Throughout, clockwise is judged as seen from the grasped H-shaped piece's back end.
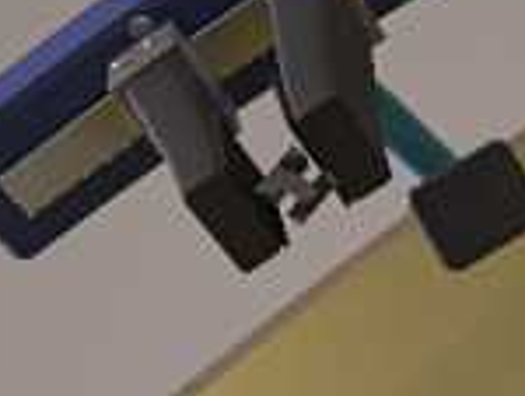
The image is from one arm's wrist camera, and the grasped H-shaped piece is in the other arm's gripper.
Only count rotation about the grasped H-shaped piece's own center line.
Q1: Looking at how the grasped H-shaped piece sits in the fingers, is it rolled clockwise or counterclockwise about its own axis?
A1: Clockwise
